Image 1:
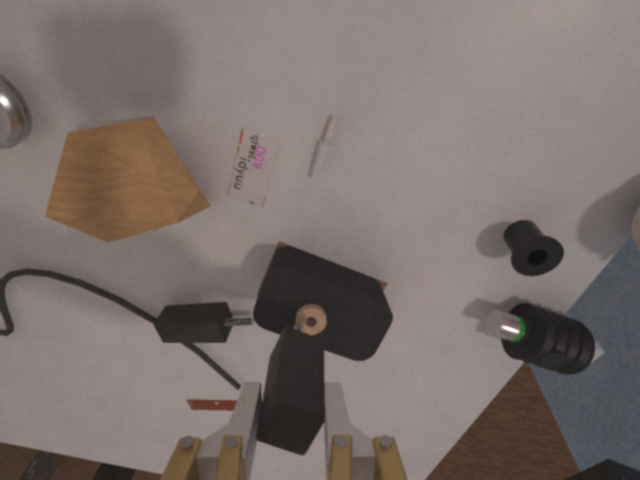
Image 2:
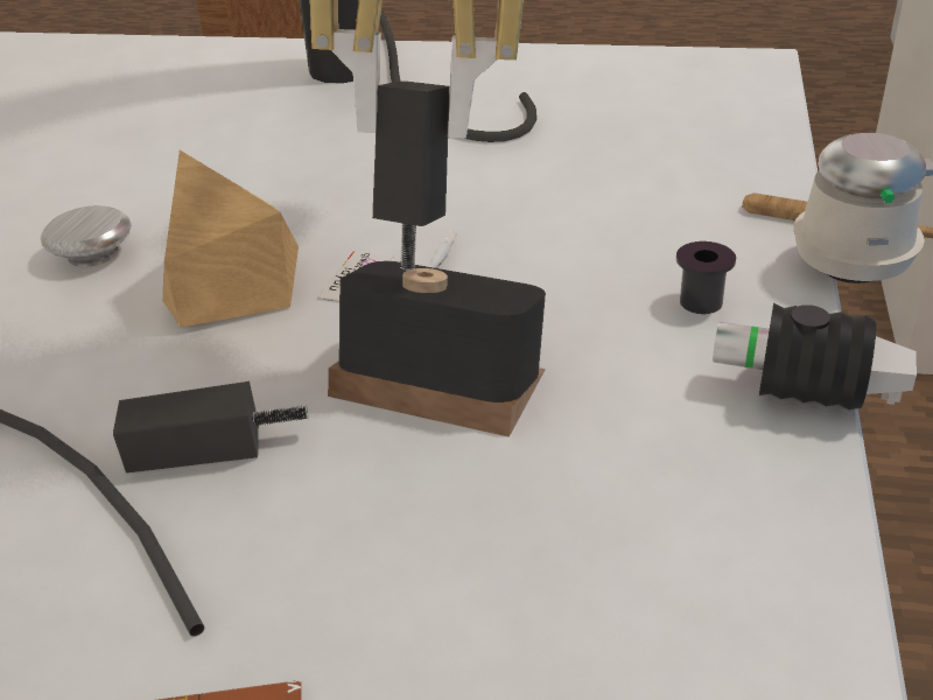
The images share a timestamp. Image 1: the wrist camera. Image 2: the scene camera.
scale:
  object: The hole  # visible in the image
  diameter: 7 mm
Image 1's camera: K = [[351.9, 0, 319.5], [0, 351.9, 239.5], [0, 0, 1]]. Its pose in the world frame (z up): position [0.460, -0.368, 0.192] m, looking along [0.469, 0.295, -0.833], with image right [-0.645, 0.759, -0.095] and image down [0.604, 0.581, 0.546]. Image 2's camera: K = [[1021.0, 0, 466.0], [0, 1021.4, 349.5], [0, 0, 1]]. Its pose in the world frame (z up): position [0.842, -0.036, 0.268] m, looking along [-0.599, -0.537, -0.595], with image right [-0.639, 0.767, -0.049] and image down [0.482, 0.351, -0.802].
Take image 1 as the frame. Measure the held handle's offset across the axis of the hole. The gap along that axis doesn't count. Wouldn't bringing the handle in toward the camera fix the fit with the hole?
Yes

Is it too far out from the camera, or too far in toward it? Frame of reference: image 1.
Too far out from the camera, 2 mm.

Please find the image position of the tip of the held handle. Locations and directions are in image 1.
(298, 327)

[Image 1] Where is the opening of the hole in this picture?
(311, 321)

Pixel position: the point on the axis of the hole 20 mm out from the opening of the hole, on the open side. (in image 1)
(310, 342)

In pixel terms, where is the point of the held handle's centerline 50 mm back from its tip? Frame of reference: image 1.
(293, 388)

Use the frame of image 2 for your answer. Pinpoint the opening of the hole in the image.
(425, 274)

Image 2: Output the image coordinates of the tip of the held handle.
(407, 268)

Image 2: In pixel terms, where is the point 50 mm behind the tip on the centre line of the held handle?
(412, 144)

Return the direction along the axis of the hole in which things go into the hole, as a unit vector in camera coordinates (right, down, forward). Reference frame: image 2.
[-0.06, 0.93, 0.37]

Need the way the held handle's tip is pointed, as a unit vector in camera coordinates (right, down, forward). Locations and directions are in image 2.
[-0.06, 0.93, 0.37]

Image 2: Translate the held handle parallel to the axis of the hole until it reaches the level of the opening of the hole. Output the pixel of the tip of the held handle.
(407, 275)

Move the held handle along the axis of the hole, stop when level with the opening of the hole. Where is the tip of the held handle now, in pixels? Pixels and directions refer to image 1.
(298, 324)

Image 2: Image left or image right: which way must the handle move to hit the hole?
Image right

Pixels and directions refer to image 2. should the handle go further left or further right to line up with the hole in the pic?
further right
